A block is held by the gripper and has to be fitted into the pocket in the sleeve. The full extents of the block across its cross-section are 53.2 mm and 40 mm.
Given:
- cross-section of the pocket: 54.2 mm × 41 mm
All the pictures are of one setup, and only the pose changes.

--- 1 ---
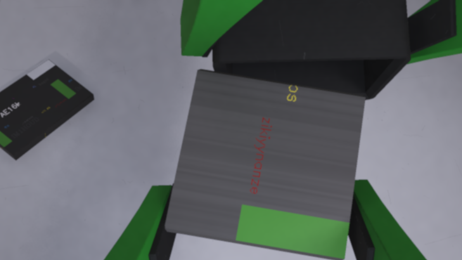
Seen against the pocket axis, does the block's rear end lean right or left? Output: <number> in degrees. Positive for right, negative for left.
-10.9
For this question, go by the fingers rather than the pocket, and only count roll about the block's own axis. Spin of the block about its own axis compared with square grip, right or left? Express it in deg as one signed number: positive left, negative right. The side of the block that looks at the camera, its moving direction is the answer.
-0.3

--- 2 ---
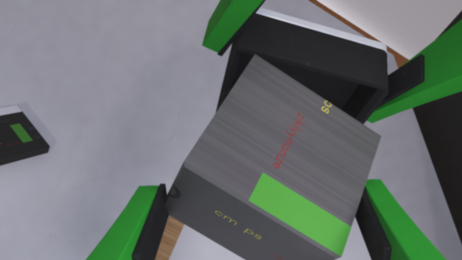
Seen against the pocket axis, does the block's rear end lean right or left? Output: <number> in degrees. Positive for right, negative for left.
-15.7
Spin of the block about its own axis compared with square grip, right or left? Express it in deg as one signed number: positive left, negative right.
-24.1

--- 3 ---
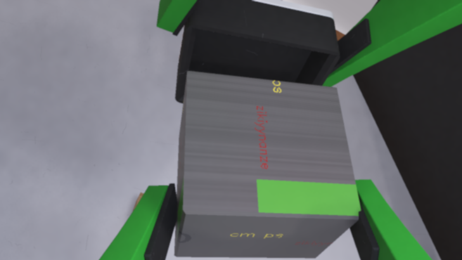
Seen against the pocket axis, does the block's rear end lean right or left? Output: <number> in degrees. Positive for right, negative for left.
2.0
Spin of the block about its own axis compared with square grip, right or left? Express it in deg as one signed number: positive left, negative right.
-14.1
